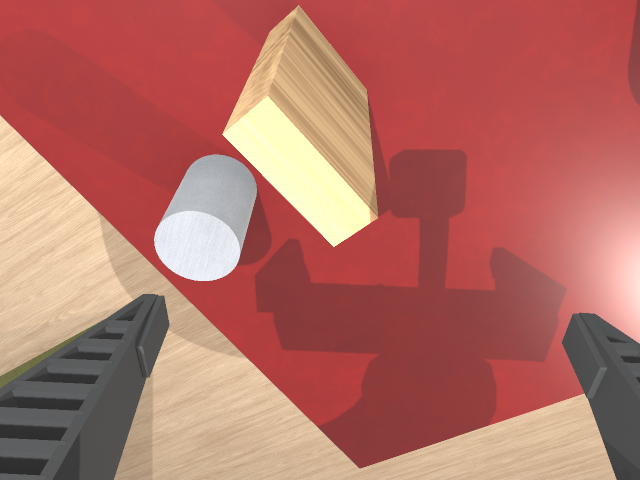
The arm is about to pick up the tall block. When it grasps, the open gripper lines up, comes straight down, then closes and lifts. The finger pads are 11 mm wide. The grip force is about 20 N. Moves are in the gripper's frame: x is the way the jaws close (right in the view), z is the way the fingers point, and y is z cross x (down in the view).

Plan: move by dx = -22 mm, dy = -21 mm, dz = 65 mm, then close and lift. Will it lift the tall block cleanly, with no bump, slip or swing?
Yes
